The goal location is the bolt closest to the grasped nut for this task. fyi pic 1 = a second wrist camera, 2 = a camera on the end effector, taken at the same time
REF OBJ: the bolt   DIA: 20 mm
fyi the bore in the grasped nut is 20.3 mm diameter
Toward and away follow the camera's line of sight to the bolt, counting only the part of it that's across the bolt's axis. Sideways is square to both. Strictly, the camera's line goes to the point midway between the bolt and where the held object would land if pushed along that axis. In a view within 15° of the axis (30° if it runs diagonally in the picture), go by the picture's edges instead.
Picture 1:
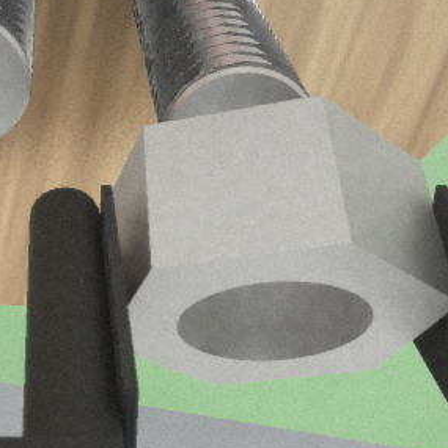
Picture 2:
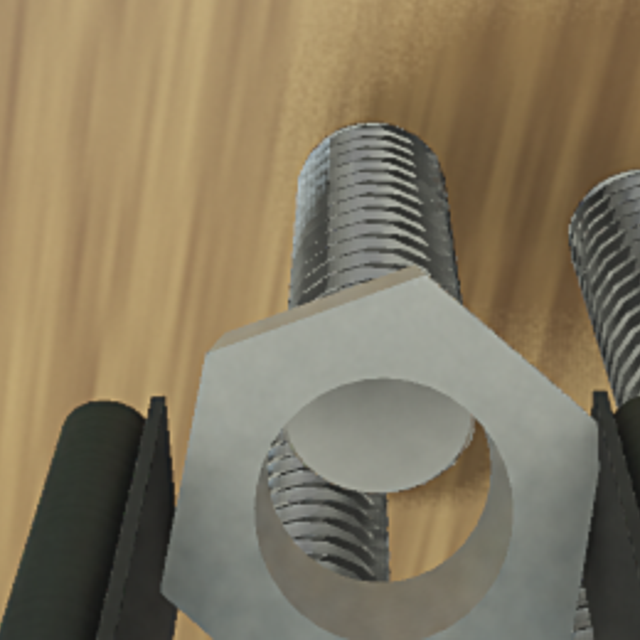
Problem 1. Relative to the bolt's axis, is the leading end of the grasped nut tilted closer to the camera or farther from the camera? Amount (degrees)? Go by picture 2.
27° farther
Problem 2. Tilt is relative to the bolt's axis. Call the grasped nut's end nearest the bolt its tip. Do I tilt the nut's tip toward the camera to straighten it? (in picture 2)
Yes.
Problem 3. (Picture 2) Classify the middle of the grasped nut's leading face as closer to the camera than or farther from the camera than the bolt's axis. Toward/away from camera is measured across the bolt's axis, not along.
Closer
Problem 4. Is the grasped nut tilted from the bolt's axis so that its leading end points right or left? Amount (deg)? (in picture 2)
1° left
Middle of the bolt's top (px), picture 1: x=240, y=138
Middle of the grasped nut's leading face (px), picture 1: x=254, y=186
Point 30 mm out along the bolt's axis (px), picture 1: x=297, y=287
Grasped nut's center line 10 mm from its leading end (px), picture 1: x=265, y=264
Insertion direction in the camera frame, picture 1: [0.01, -0.41, 0.91]
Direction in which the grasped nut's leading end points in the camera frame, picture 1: [0.02, -0.78, 0.62]
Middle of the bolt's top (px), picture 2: x=378, y=416
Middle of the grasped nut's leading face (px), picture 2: x=379, y=466
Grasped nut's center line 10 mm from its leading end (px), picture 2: x=381, y=490
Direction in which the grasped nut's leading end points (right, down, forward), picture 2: [0.01, 0.11, 0.99]
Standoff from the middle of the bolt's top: 9 mm
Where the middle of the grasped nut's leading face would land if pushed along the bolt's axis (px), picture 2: x=377, y=405
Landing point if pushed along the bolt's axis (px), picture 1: x=239, y=147
